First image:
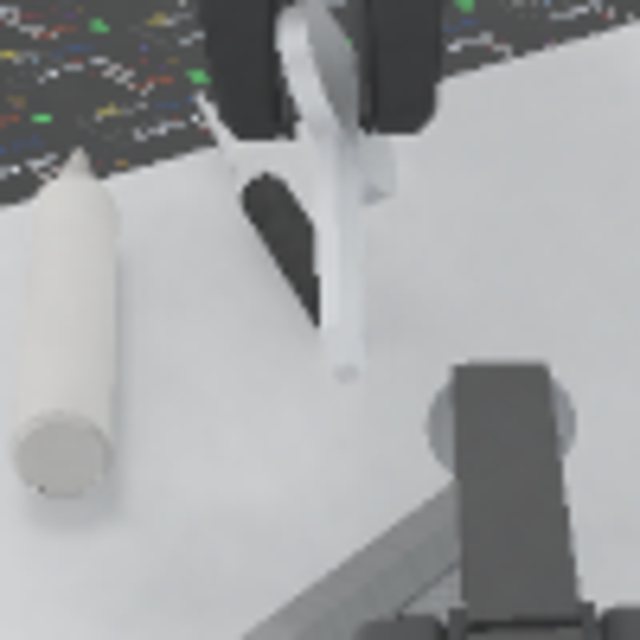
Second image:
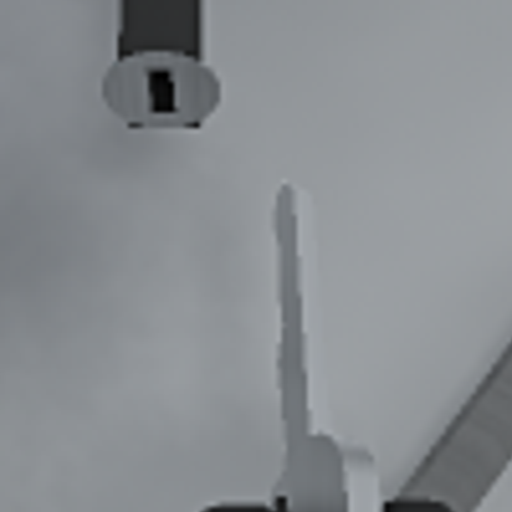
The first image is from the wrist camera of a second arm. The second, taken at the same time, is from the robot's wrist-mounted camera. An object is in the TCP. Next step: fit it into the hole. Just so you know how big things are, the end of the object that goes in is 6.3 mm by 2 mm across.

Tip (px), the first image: [346, 373]
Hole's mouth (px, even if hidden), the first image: [501, 426]
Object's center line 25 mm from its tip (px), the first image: [342, 210]
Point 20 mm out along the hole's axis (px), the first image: [491, 313]
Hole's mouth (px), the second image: [161, 91]
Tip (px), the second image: [289, 191]
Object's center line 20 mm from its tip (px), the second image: [299, 343]
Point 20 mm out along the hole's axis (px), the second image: [159, 254]
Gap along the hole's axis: 12.0 mm
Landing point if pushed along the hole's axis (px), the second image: [286, 96]
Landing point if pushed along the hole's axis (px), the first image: [344, 445]
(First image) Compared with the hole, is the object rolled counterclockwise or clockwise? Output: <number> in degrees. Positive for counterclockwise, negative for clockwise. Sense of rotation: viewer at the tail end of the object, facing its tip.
-23
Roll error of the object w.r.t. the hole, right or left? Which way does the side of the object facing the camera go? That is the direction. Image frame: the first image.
Left
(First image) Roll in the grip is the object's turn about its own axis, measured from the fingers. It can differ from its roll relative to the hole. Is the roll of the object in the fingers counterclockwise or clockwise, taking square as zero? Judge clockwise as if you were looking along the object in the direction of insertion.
Clockwise
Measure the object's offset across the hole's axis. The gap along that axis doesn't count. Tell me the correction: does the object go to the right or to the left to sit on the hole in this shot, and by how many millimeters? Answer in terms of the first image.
To the right, 13.0 millimeters
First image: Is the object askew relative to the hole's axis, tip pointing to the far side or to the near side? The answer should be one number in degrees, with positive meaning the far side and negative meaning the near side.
10
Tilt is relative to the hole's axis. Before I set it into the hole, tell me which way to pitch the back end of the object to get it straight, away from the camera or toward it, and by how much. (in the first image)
Away from the camera by 10°
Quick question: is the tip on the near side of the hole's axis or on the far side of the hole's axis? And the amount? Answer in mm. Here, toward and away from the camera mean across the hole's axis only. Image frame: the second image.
0.7 mm to the far side
